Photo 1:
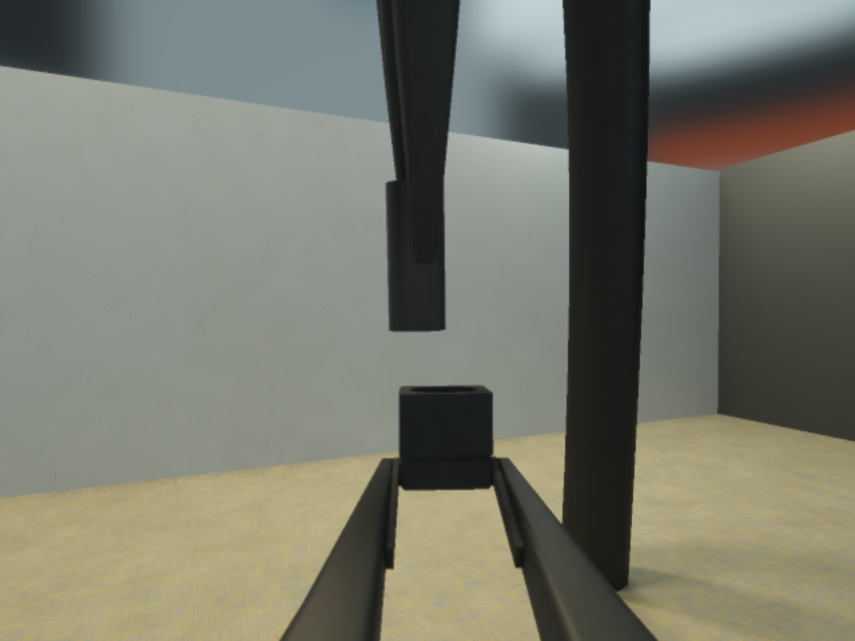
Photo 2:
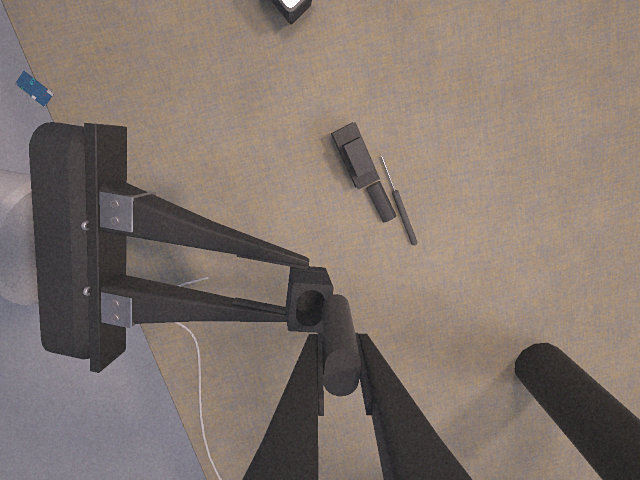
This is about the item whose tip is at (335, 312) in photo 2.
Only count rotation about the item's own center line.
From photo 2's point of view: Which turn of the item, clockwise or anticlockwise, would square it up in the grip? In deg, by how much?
anticlockwise, 6°
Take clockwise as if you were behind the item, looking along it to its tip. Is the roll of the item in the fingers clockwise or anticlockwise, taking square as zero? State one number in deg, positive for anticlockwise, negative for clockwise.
-6
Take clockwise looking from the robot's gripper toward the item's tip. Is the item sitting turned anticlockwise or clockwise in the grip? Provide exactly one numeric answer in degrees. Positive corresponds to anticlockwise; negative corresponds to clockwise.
-6
